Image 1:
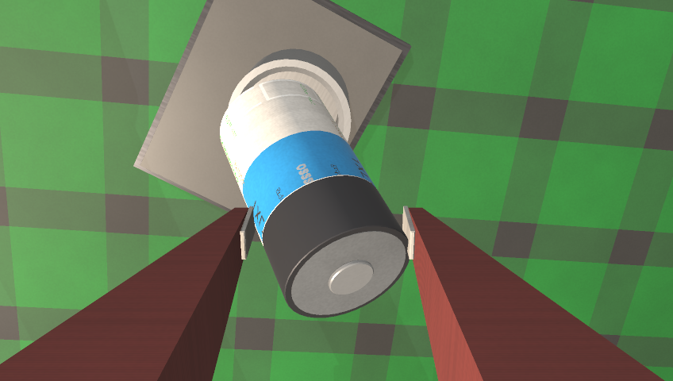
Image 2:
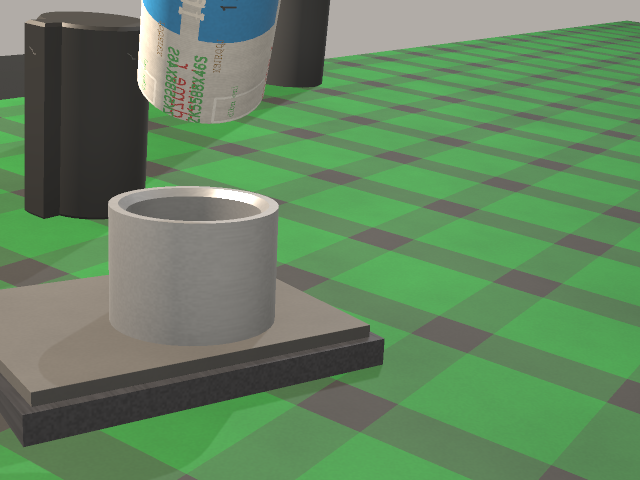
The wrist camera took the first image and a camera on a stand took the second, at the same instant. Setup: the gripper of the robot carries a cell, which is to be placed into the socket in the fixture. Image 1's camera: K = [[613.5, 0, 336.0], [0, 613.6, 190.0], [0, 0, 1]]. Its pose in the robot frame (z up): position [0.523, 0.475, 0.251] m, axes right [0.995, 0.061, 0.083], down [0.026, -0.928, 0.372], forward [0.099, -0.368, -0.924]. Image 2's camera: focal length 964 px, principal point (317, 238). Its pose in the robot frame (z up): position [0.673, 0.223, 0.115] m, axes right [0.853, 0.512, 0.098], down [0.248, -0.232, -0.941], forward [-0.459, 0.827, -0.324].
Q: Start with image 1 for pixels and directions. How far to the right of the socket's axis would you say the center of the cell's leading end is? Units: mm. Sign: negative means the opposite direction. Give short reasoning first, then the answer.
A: Leading end at (272, 124), socket at (289, 122)
Gap along the axis ≈ 30.8 mm
Pushed straight in, it lands at (281, 104)
Its miss has a component of 7.2 px to the left
Scale that way ≈ 2.83 px/mm
Offset = 7.2 / 2.83 = 2.5 mm
Answer: -2.5
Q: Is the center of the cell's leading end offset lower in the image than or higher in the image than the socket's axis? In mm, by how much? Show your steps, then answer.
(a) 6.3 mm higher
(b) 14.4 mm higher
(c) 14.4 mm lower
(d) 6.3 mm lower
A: Leading end at (272, 124), socket at (289, 122)
Gap along the axis ≈ 30.8 mm
Pushed straight in, it lands at (281, 104)
Its miss has a component of 17.6 px toward the top of the picture
Scale that way ≈ 2.79 px/mm
Offset = 17.6 / 2.79 = 6.3 mm
Answer: a
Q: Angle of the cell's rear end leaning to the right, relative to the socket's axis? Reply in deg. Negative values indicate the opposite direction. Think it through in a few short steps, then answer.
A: Leading end at (272, 124)
50 mm back along its center line: (333, 242)
If it were straight, that would be at (251, 175)
The difference has a component of 77.5 px to the right
At about 4.17 px/mm, that's 77.5 / 4.17 = 18.6 mm
Its rear end leans asin(18.6 / 50) = 22° that way, so its leading end points to the left
Answer: 22
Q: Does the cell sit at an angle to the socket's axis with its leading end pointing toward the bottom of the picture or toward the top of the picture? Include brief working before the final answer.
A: Leading end at (272, 124)
50 mm back along its center line: (333, 242)
If it were straight, that would be at (251, 175)
The difference has a component of 79.8 px toward the bottom of the picture
At about 3.89 px/mm, that's 79.8 / 3.89 = 20.5 mm
Its rear end leans asin(20.5 / 50) = 24° that way, so its leading end points toward the top of the picture
Answer: up
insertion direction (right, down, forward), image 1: [0.00, -0.33, 0.94]
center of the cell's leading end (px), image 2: (201, 82)
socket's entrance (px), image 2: (194, 203)
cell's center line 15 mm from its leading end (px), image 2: (207, 35)
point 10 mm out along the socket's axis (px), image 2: (194, 165)
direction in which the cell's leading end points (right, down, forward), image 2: [-0.18, 0.66, 0.73]
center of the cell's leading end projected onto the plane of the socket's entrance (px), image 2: (199, 197)
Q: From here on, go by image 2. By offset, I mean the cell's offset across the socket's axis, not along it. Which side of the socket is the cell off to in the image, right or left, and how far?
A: Right, 1.4 mm
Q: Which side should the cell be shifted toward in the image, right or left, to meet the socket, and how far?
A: Left, 1.4 mm
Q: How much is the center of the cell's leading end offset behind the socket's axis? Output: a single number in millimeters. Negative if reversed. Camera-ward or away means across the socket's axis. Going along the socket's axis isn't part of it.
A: 6.7
